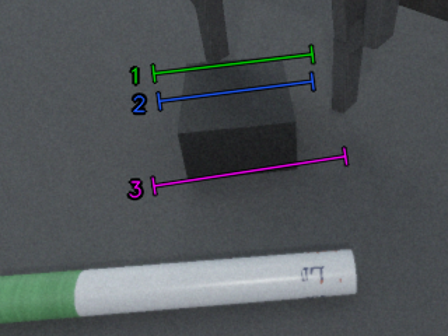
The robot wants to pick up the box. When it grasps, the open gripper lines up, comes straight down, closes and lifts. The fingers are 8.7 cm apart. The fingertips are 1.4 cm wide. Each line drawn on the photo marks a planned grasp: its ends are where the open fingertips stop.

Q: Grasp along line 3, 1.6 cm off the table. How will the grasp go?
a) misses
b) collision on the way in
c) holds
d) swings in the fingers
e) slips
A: a
